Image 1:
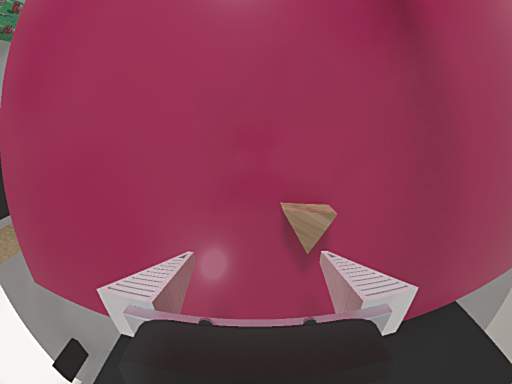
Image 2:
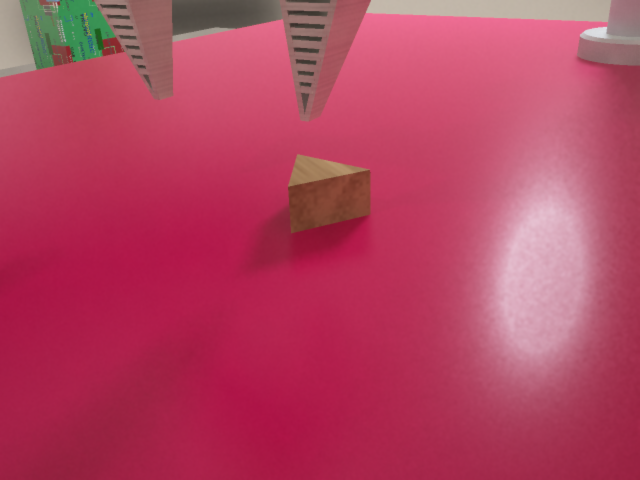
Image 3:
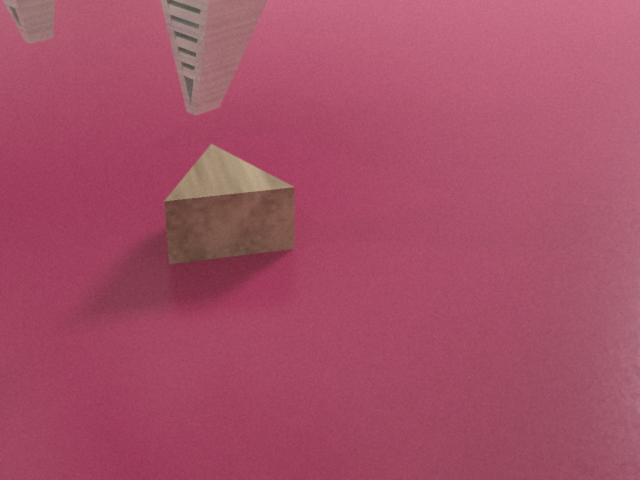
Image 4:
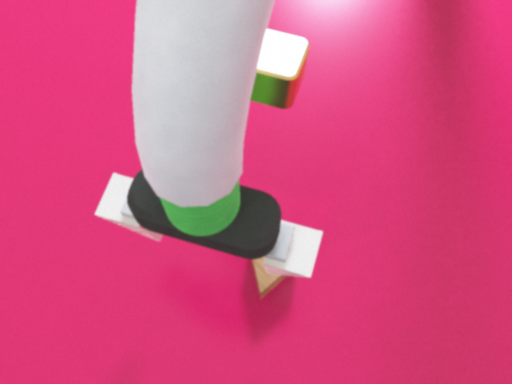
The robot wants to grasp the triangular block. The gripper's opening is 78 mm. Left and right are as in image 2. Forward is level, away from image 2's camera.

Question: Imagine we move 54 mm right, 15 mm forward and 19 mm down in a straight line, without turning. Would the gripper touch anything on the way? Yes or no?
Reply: No
